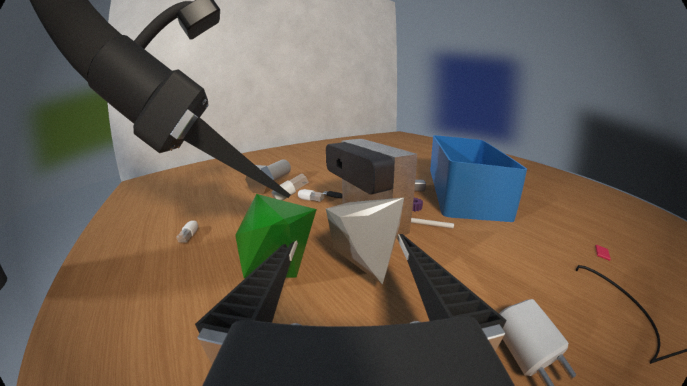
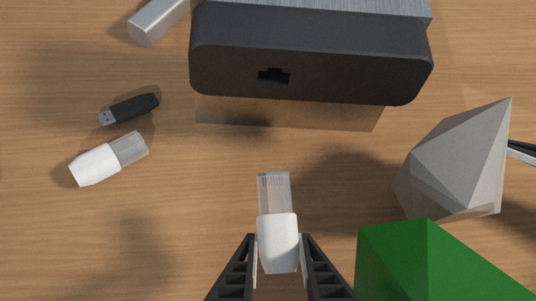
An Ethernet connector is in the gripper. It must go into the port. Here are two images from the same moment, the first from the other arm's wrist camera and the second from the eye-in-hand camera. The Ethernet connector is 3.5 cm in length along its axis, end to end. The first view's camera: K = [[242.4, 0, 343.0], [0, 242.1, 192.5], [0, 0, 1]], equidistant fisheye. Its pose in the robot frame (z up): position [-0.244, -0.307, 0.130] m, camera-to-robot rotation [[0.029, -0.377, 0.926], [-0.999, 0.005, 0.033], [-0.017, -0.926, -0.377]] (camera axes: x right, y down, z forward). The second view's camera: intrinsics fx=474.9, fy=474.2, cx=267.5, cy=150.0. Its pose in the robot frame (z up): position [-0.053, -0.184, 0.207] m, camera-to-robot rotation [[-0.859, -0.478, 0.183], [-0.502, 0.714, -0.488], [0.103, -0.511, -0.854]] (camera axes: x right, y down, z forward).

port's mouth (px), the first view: (339, 164)
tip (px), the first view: (305, 178)
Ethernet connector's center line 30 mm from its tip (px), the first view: (278, 194)
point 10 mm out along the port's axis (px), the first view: (330, 165)
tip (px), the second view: (272, 173)
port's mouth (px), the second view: (273, 77)
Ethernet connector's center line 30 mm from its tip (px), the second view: (279, 258)
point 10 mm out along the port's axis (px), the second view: (273, 98)
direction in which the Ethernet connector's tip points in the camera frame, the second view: [-0.08, -0.97, 0.21]
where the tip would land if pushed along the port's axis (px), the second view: (271, 91)
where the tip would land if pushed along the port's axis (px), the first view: (339, 172)

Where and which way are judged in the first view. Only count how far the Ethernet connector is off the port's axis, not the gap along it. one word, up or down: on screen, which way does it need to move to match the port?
up

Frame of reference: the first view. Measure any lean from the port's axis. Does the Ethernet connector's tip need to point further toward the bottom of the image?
Yes

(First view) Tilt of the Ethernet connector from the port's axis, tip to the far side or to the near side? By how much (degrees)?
0°

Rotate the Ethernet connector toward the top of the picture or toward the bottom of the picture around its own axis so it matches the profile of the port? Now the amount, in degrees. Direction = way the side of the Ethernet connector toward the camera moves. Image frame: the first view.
down, 6°

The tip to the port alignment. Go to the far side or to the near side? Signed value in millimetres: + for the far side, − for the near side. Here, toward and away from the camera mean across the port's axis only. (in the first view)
-2

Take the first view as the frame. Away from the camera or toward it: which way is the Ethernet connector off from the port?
away
